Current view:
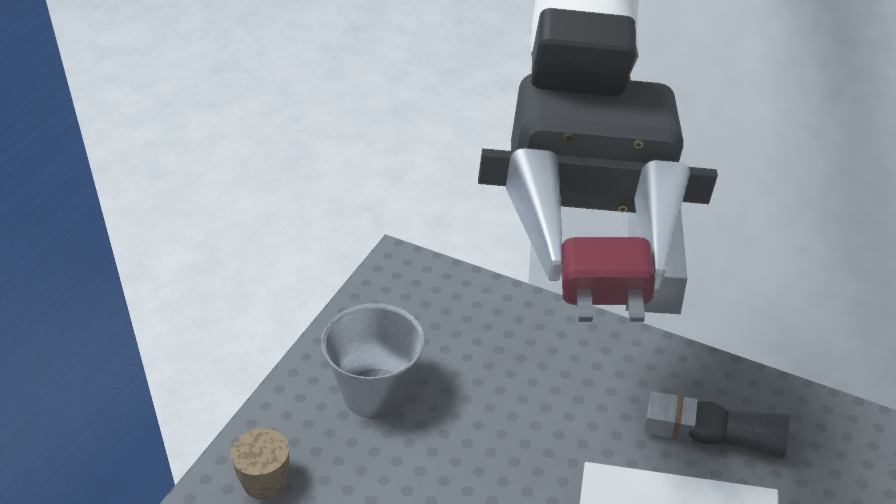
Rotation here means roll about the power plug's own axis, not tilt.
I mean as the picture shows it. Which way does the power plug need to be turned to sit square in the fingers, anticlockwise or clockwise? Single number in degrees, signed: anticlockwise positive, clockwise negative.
-7.0
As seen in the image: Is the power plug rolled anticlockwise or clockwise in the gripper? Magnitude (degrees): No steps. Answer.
Anticlockwise, 7.0°
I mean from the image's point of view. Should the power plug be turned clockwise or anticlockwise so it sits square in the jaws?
Clockwise
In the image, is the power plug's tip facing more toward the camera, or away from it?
Toward
